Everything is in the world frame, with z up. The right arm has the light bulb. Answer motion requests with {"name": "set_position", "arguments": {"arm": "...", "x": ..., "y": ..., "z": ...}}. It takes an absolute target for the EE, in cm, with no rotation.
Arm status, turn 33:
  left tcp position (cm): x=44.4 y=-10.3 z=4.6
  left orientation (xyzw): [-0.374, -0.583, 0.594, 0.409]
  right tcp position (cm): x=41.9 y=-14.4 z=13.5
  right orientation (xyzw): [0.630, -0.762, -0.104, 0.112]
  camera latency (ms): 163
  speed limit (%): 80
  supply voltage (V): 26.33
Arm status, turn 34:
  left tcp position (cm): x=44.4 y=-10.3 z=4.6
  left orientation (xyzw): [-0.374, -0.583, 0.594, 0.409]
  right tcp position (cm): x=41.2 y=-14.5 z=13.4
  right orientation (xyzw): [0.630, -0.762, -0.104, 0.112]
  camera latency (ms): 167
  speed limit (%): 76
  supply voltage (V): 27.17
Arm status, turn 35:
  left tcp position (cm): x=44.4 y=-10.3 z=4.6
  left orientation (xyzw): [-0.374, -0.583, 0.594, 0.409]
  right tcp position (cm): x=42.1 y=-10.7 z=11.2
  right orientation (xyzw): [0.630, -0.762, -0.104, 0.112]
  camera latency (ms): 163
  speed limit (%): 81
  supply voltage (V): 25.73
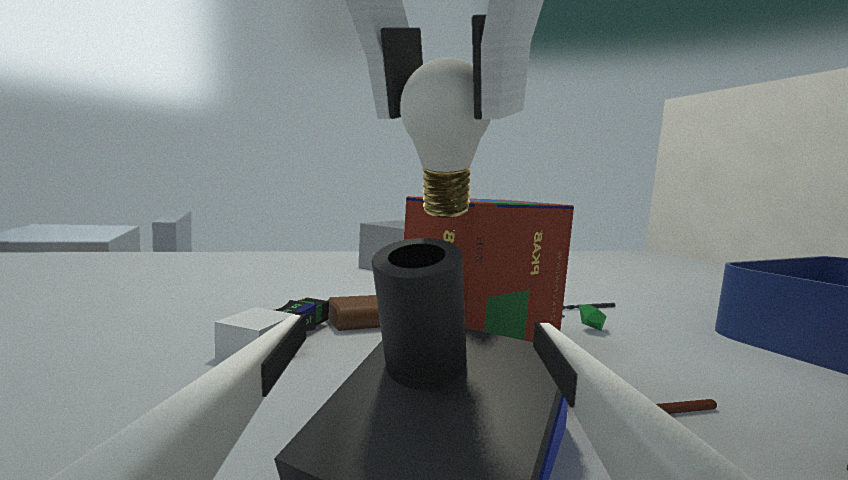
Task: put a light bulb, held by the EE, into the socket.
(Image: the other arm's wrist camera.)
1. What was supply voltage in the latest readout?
25.73 V
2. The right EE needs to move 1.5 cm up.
{"name": "set_position", "arguments": {"arm": "right", "x": 42.1, "y": -10.7, "z": 12.7}}
